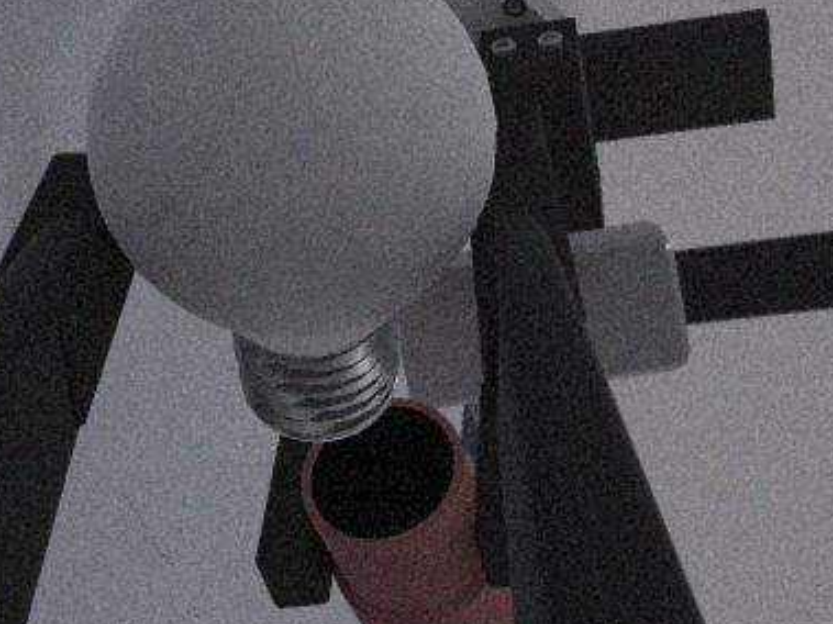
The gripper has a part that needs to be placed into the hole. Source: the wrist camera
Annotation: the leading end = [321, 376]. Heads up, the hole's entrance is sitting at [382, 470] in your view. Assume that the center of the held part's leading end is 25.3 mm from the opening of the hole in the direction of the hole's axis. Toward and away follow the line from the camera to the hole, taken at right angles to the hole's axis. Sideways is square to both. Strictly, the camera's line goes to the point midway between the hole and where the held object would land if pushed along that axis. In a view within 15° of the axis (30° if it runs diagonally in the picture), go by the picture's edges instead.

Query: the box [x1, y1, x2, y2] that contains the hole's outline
[310, 406, 453, 539]

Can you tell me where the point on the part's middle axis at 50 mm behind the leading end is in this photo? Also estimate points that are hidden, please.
[284, 28]

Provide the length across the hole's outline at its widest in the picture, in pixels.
150 px

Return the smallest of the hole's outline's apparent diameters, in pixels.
125 px

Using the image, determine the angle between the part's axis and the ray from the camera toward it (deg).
33 degrees

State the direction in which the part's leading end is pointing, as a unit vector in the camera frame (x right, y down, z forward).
[-0.04, 0.67, 0.75]

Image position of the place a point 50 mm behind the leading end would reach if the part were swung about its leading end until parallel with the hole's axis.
[149, 32]

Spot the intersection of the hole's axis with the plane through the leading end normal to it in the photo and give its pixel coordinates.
[326, 355]

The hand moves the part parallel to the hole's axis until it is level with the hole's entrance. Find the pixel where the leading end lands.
[378, 489]

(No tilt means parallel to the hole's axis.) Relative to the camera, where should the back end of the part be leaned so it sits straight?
Away from the camera

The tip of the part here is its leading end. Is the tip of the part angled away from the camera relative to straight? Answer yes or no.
yes

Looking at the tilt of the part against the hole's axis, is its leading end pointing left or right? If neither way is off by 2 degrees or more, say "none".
left

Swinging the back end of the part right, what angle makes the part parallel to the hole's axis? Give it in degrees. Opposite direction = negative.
-11

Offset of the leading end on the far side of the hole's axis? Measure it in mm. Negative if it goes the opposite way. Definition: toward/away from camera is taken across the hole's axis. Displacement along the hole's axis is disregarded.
-2

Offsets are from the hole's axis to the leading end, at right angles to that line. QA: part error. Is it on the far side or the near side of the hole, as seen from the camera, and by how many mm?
Near side, 2 mm
